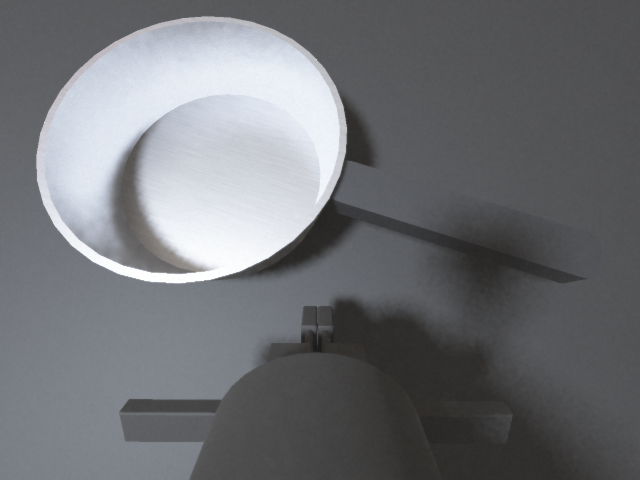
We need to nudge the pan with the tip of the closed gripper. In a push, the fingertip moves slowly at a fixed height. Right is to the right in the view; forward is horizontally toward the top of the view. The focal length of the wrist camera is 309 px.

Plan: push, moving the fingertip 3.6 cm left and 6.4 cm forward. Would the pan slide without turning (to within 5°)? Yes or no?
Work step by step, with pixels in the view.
The push goes from (317, 331) to (248, 202).
In the view, it goes mostly up.
The center of mass is at (229, 168). Projected to the push's height, it's at (224, 160).
The push's line passes through the center of mass.
Pushing up, through the center of mass, slides it with almost no turn.
Answer: Yes
